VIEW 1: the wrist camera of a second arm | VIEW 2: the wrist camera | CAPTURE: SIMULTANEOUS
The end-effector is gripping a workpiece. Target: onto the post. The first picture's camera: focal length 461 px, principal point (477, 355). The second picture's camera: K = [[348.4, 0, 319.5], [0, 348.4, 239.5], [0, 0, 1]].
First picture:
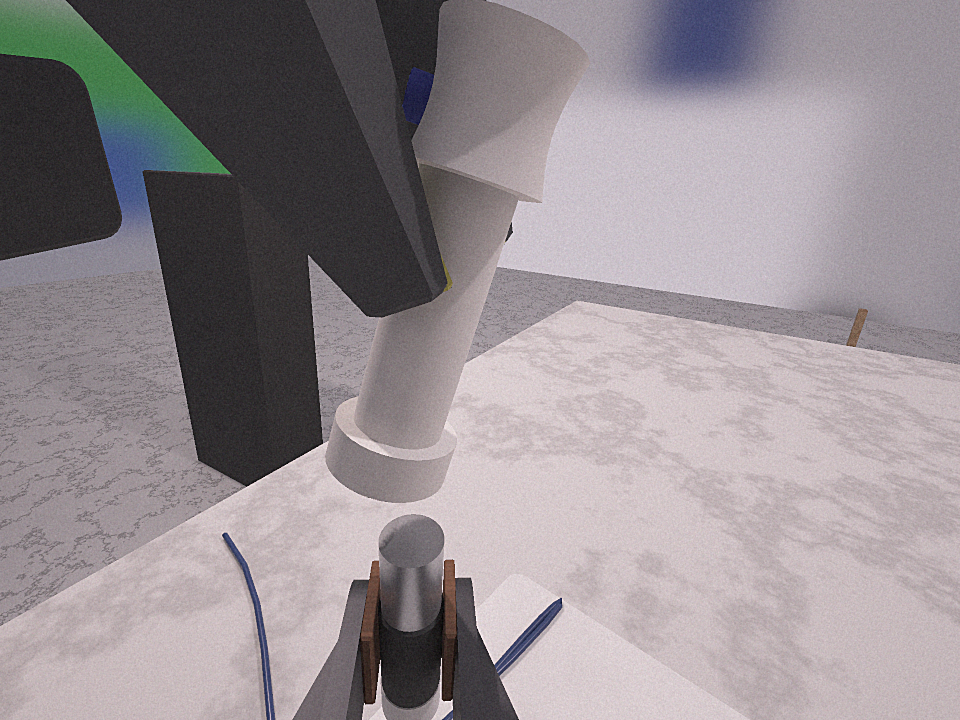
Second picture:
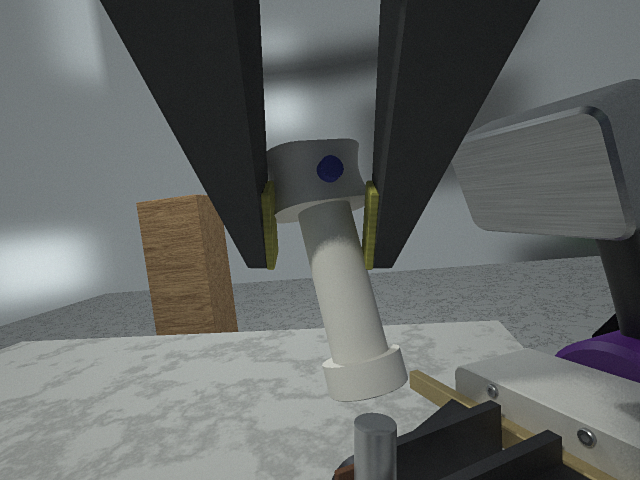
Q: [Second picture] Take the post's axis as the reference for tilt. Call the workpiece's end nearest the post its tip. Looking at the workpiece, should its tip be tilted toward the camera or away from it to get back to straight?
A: away
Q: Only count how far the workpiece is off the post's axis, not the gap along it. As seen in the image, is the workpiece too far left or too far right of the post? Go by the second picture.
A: Too far left
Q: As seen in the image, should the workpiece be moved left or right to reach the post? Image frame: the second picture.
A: Right
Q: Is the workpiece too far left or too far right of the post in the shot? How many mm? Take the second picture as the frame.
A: Left, 1.8 mm
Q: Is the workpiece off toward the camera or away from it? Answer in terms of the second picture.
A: toward
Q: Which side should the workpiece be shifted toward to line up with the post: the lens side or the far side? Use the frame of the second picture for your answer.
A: the far side
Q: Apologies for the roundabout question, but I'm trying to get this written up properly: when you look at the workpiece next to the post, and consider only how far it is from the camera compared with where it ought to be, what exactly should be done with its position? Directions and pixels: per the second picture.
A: Move it farther from the camera
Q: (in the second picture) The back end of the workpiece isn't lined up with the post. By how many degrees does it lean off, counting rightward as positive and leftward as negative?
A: -15°
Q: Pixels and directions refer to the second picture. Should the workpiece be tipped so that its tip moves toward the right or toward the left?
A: Its tip should move toward the left.
